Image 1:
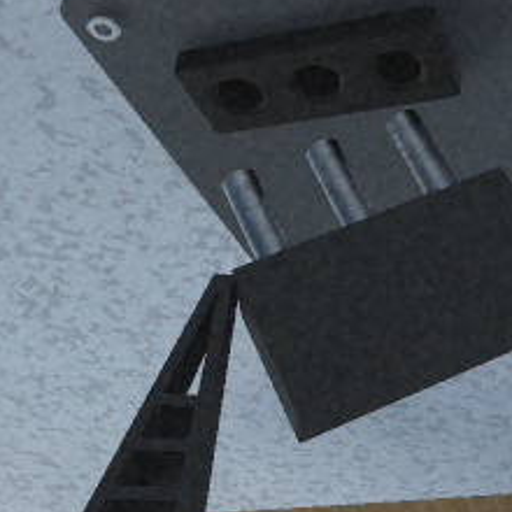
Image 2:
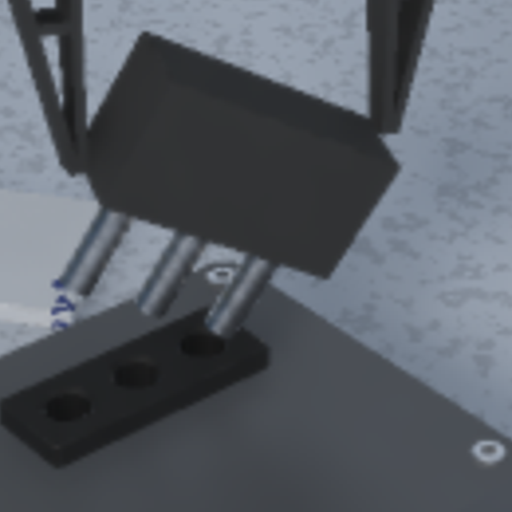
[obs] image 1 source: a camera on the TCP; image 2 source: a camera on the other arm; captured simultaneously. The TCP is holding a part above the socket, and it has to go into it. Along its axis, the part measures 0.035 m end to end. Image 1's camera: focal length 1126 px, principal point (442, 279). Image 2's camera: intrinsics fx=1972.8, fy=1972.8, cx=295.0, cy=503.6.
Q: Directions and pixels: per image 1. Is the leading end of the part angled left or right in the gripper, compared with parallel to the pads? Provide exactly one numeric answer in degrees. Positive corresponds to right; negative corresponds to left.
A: -27
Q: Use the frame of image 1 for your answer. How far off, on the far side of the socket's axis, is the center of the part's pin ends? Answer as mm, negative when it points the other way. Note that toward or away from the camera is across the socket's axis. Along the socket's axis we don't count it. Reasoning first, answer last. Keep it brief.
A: Image 1: leading end at (322, 149), socket at (316, 85)
Image 2: leading end at (149, 307), socket at (136, 371)
Let g be the gap along the axis, d the offset away from image 1's camera, and s the offset to the right in image 1
s ≈ 2.2 mm
In image 1 it looks 8.4 mm out along the axis: 0.75 g + 0.66 d - 0.01 s = 8.4
In image 2 it looks 8.9 mm out along the axis: 0.82 g - 0.57 d + 0.08 s = 8.9
Solving: g = 10.9 mm, d = 0.4 mm
Final answer: 0.4
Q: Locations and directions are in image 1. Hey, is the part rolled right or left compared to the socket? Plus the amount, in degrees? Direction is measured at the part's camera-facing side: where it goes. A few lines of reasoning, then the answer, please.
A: Across its leading end, its midline runs from (223, 185) to (416, 115)
Matched to the socket, that would run from (233, 202) to (412, 96)
So it's rolled about 20° right
Final answer: 20 degrees right
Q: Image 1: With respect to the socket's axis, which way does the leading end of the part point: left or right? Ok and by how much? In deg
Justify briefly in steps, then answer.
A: Leading end at (322, 149)
30 mm back along its center line: (418, 333)
If it were straight, that would be at (292, 342)
The difference has a component of 123.7 px right
At about 8.13 px/mm, that's 123.7 / 8.13 = 15.2 mm
Its rear end leans asin(15.2 / 30) = 30° that way, so its leading end points left
Final answer: 30 degrees left
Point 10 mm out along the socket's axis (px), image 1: (307, 140)
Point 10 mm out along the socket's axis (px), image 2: (133, 313)
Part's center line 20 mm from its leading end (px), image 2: (219, 191)
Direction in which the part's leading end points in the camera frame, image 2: [-0.51, 0.73, 0.46]
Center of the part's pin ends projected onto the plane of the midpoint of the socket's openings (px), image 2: (151, 371)
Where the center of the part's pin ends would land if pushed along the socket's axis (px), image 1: (331, 89)
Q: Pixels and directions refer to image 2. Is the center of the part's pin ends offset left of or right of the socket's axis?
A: Right
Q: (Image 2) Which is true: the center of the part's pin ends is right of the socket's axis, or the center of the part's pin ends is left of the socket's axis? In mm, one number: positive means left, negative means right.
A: -2.2
